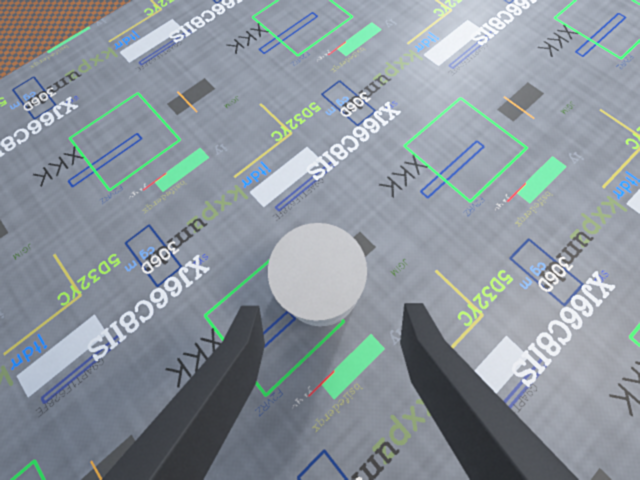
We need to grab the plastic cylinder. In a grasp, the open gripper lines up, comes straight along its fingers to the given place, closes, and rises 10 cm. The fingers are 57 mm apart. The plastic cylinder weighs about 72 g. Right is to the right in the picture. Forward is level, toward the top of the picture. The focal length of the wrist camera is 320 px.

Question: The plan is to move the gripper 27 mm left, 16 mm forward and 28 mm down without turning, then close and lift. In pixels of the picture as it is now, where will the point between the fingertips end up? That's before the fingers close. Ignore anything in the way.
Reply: (277, 296)

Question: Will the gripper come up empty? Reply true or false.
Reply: true

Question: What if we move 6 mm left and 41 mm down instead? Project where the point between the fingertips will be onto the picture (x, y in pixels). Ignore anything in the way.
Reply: (320, 329)

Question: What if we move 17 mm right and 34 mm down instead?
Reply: (364, 328)

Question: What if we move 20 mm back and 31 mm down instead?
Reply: (332, 371)
